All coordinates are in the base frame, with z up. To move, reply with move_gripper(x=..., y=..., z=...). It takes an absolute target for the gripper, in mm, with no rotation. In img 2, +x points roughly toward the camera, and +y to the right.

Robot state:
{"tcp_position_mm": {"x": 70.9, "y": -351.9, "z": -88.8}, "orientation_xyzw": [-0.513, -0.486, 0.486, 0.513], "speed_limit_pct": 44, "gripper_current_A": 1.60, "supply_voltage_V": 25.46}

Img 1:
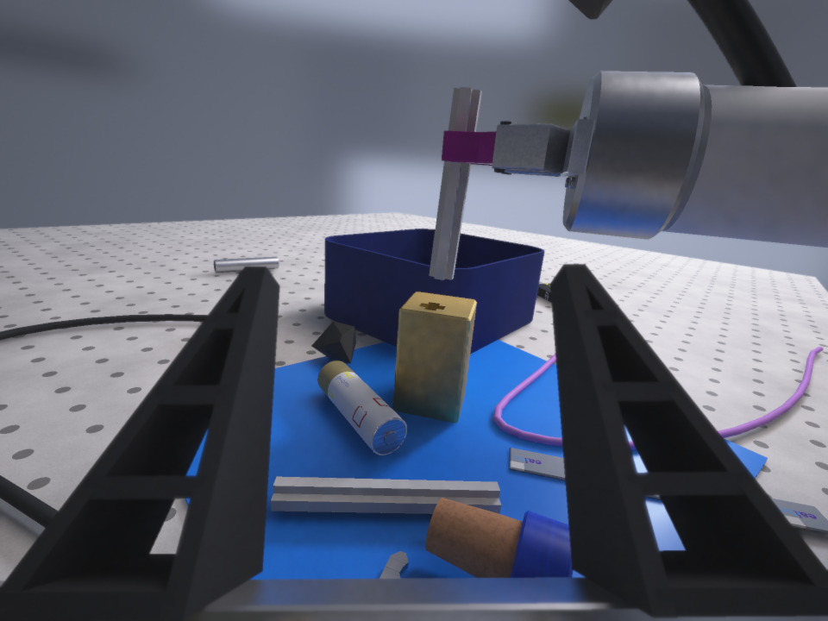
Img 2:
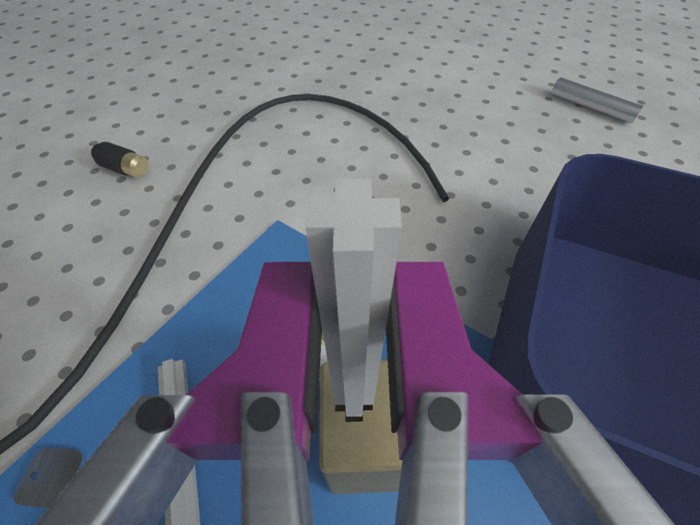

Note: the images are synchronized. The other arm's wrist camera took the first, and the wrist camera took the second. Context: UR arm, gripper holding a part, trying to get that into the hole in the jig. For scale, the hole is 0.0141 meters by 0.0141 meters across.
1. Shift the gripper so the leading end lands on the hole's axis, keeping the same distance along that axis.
move_gripper(x=67.5, y=-352.0, z=-88.8)
